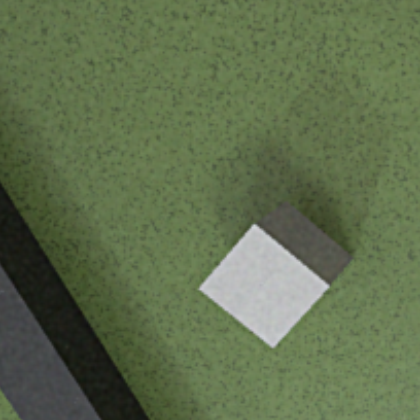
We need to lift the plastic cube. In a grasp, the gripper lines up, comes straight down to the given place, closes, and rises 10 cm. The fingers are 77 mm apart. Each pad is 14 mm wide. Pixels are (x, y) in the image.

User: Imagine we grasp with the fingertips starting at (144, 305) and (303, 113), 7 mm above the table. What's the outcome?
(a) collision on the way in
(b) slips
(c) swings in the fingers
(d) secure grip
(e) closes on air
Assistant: e
